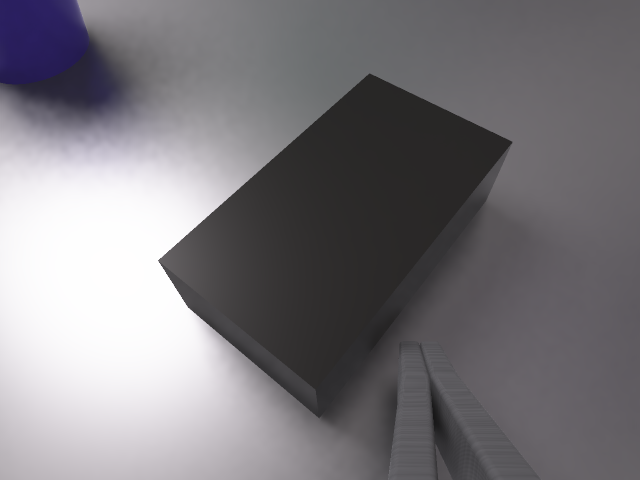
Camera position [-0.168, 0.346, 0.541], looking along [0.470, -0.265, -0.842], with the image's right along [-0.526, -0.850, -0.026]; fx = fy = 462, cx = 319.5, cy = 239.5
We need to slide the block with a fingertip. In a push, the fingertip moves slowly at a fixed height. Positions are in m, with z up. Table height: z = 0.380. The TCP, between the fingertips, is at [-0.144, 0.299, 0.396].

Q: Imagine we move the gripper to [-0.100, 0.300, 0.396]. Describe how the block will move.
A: It slides, and turns clockwise by about 15° (seen from above).
